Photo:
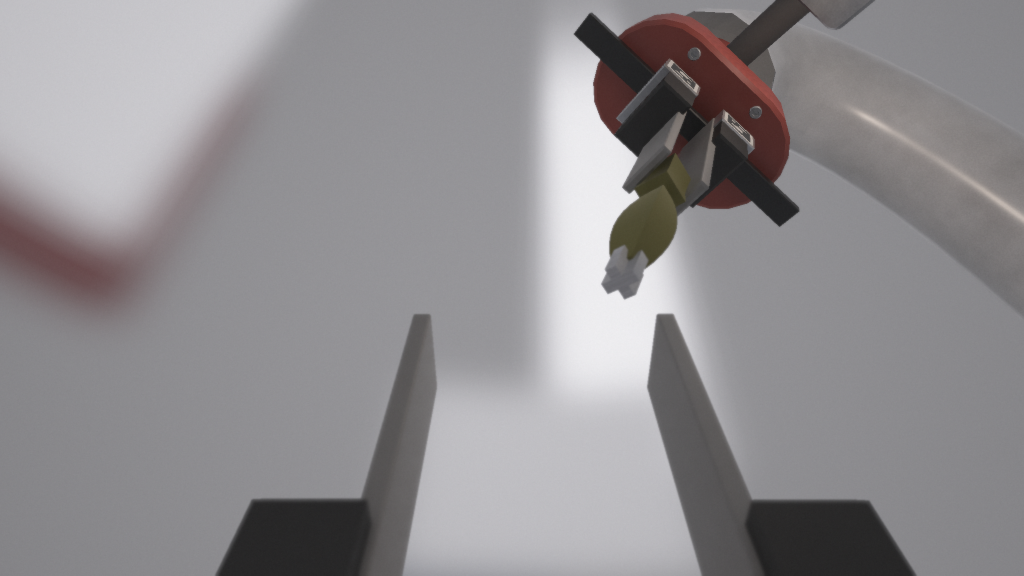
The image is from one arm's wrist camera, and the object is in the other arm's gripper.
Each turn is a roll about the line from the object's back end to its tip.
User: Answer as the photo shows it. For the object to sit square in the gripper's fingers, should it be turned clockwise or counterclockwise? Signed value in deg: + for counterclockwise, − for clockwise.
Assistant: 16
